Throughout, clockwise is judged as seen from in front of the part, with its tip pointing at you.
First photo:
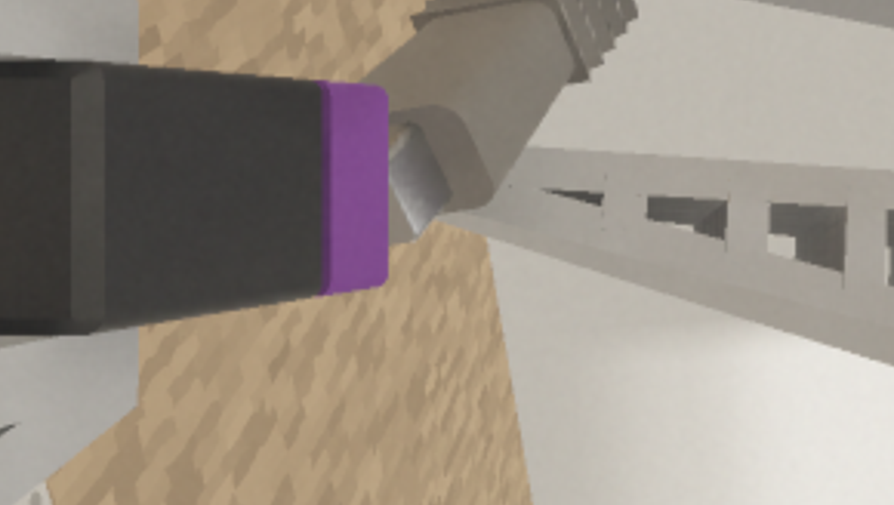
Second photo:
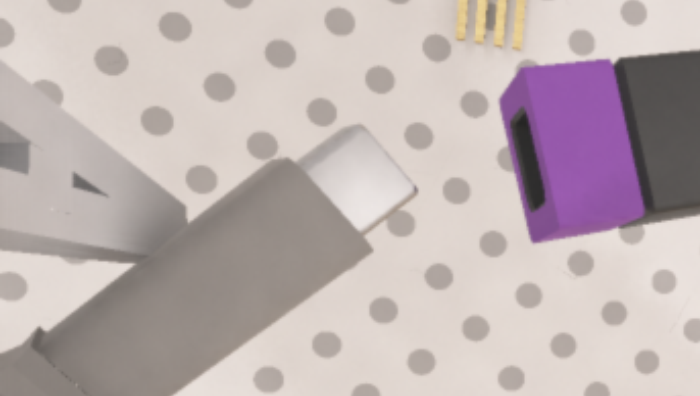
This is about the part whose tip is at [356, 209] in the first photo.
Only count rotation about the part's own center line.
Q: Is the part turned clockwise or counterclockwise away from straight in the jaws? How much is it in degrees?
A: 10° counterclockwise
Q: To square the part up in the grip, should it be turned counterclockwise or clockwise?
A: clockwise
